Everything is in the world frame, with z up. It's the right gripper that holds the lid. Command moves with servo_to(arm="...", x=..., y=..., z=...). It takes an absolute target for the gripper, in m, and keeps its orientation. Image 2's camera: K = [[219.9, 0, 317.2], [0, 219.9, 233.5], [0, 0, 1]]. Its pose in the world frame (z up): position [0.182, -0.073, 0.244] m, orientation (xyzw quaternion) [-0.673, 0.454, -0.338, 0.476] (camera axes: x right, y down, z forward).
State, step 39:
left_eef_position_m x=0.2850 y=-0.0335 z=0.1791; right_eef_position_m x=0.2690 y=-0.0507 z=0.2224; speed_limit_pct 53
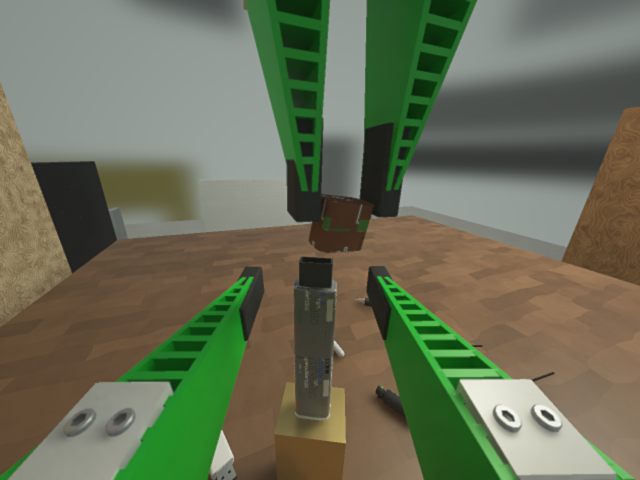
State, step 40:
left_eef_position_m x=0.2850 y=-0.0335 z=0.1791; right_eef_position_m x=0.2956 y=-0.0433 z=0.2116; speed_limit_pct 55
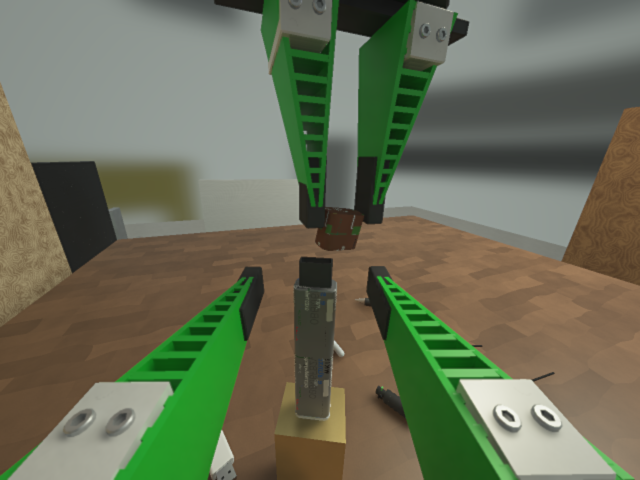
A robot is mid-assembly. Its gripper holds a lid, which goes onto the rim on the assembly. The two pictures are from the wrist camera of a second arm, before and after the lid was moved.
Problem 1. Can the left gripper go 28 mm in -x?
servo_to(arm="left", x=0.2570, y=-0.0335, z=0.1791)
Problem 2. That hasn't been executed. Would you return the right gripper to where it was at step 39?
servo_to(arm="right", x=0.2690, y=-0.0507, z=0.2224)
